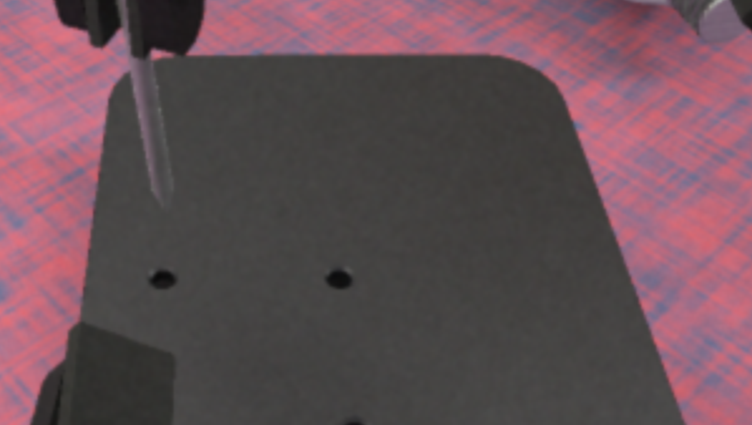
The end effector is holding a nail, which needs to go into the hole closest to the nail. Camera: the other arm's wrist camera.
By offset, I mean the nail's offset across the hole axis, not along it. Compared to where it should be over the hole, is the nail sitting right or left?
right

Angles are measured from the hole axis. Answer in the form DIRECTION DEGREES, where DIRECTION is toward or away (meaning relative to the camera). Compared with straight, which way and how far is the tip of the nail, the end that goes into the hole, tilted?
toward 2

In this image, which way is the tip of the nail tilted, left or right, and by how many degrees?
Right, 4 degrees

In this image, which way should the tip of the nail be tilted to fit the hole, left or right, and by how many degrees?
Left, 4 degrees

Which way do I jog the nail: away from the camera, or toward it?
toward
